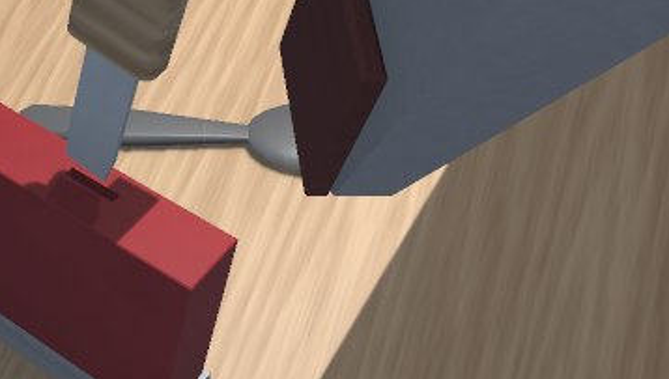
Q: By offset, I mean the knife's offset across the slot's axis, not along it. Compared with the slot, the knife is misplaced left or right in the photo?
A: Left
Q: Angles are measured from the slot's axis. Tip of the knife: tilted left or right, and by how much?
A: Left by 4°
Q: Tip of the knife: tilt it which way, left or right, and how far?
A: 4° to the right
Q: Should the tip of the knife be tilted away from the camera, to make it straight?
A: No
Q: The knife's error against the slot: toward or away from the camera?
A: Away
